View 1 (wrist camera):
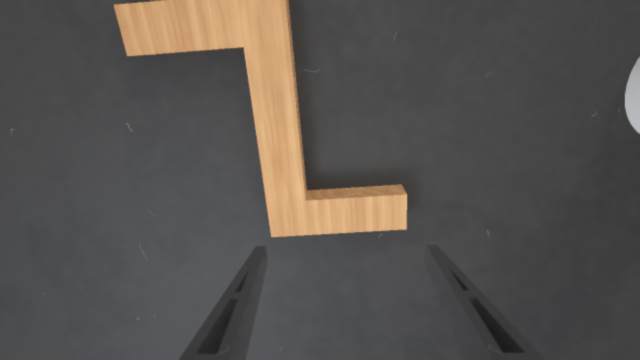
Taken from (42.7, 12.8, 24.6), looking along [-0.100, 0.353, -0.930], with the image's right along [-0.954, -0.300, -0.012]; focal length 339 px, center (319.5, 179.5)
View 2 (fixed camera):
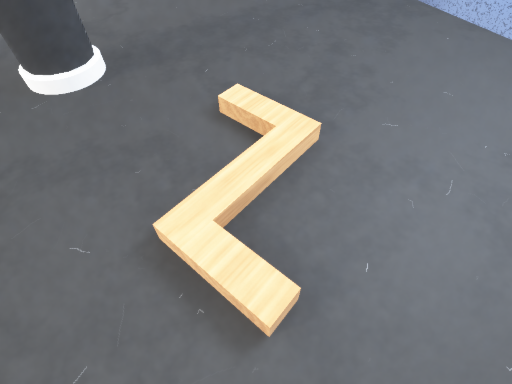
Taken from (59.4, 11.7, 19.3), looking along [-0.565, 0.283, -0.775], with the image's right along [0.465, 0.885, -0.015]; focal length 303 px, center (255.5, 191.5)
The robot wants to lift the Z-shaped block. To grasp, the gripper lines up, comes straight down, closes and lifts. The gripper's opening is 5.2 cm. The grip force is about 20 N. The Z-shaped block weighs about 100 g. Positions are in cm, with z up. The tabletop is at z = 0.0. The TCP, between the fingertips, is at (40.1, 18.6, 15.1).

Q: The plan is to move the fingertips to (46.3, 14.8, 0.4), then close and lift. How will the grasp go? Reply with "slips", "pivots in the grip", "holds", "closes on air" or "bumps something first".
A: holds

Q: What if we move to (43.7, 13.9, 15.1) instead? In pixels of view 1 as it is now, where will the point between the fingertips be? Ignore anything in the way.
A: (273, 77)

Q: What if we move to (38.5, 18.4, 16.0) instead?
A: (397, 279)

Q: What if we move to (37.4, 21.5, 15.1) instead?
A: (387, 335)

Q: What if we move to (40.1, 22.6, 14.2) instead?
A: (311, 322)

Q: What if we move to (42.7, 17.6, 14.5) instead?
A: (278, 198)

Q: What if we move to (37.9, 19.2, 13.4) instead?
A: (389, 254)

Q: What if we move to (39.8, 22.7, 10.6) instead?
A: (317, 271)

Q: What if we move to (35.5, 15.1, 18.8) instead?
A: (623, 276)
